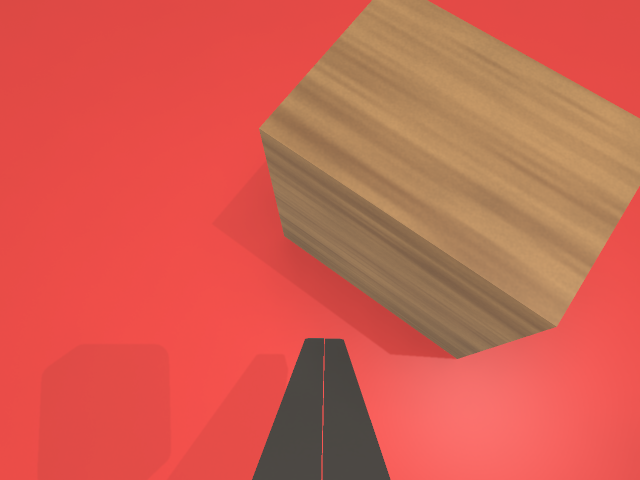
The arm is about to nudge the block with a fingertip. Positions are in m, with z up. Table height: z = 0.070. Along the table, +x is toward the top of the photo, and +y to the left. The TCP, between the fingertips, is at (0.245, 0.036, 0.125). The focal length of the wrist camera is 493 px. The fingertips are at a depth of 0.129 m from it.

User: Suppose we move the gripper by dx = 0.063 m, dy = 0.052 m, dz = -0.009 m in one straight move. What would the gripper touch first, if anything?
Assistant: Nothing
